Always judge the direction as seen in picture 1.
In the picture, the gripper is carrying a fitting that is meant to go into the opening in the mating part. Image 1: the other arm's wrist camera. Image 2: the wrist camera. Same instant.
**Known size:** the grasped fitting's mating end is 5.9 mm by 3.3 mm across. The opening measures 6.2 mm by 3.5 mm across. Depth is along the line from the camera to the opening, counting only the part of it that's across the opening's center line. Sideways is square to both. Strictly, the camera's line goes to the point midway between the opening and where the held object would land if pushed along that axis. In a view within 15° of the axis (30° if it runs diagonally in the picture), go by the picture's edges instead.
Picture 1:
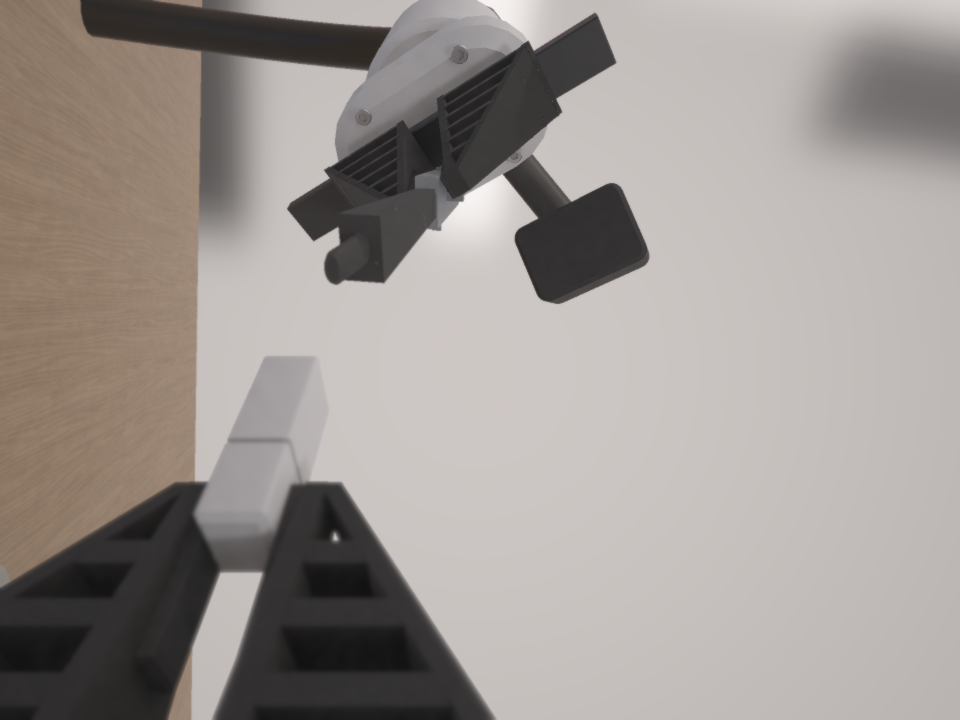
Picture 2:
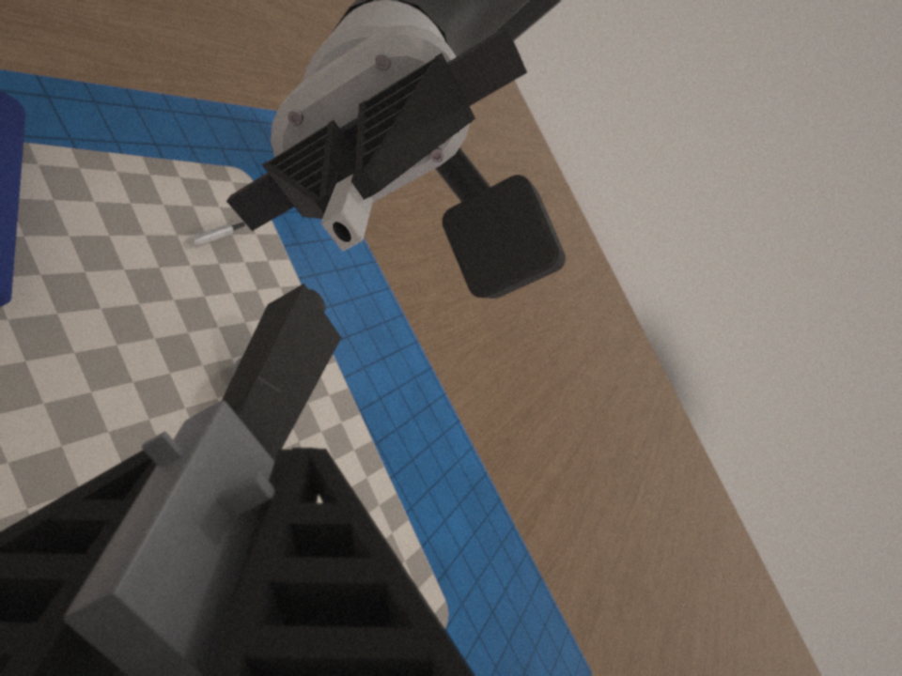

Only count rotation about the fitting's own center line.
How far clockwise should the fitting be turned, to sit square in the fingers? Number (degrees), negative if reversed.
-29.9
